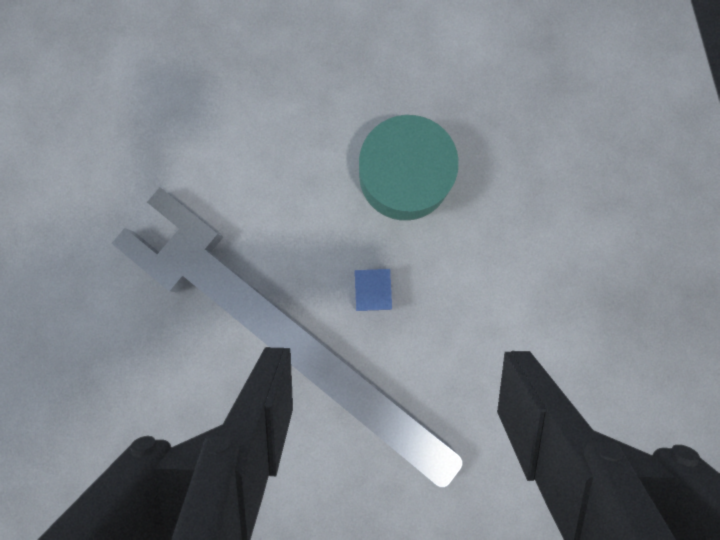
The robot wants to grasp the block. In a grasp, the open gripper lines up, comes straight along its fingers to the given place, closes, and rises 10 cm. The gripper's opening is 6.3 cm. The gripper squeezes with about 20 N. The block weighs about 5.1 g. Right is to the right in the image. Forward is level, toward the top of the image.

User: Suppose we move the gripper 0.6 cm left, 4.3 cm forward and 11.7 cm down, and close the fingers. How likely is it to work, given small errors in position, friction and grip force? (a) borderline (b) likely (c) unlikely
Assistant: b

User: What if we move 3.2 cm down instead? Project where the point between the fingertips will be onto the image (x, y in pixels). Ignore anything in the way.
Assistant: [389, 369]

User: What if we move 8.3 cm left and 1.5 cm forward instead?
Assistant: [125, 332]

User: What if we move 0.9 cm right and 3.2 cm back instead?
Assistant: [428, 492]

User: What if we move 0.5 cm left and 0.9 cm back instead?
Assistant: [378, 410]
